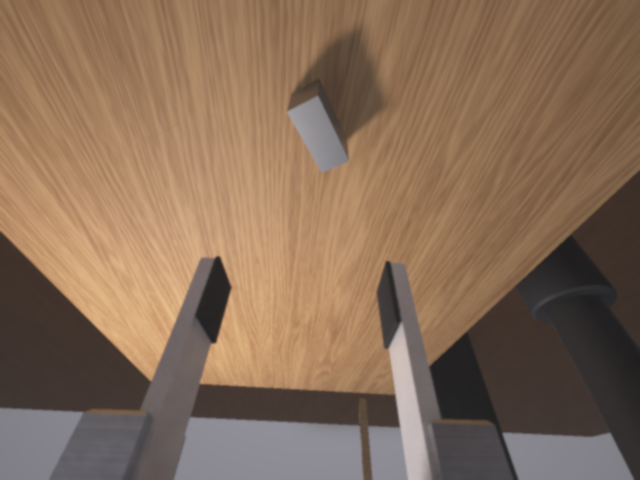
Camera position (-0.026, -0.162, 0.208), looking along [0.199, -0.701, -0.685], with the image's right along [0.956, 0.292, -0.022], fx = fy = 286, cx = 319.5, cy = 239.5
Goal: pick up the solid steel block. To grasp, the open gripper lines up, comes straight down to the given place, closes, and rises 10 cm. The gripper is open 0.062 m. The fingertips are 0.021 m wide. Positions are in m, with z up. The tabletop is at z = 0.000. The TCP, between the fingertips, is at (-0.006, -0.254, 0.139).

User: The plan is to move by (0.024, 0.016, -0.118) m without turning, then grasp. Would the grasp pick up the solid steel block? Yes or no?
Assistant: No
